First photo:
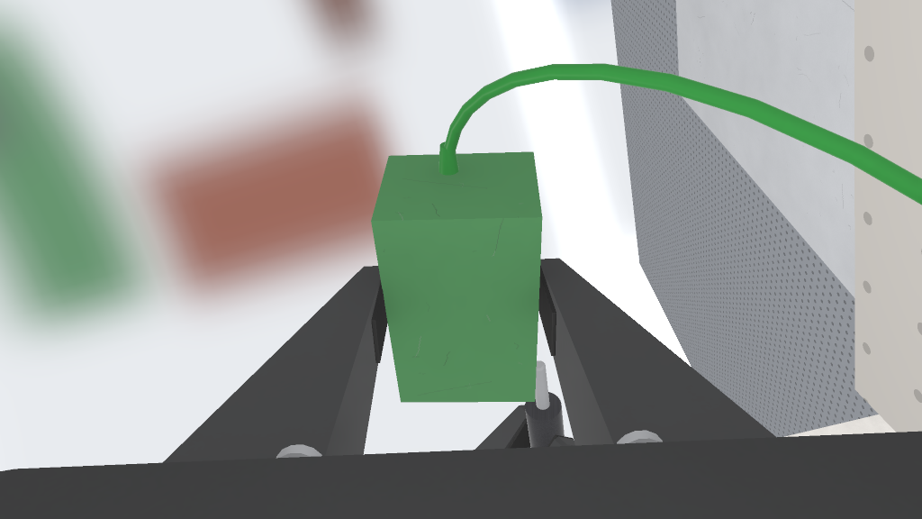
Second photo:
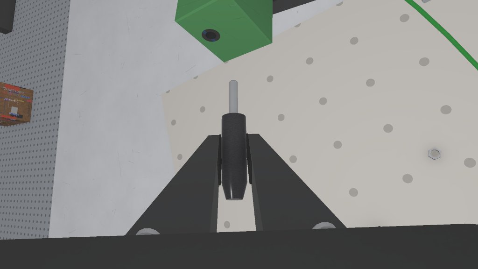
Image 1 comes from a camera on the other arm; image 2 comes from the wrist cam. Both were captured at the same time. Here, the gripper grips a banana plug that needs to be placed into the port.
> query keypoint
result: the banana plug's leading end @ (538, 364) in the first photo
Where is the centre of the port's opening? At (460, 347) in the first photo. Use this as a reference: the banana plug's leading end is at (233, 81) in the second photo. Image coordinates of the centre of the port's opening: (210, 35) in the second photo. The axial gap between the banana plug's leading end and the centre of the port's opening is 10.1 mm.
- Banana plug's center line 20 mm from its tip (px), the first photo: (543, 409)
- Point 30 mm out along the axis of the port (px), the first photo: (465, 418)
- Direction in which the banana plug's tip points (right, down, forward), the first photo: [-0.16, -0.79, -0.60]
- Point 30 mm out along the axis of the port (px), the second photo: (204, 97)
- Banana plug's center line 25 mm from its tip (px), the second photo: (233, 132)
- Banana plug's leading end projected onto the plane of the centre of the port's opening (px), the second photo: (234, 63)
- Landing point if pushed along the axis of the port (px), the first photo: (539, 338)
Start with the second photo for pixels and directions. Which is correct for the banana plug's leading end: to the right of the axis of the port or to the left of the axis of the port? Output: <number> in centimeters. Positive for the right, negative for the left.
1.17
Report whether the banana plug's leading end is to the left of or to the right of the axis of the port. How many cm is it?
1.17 cm right
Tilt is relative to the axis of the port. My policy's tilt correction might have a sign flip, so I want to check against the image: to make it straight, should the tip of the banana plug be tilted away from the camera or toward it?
The tip should be tilted away from the camera.
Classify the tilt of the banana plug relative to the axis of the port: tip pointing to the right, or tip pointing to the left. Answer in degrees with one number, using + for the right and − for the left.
-4
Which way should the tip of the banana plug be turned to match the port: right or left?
Right
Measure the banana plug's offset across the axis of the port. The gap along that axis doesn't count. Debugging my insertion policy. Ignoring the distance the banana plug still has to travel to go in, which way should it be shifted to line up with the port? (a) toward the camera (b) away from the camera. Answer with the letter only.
a
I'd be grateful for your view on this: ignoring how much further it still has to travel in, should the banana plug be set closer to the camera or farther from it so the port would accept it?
closer
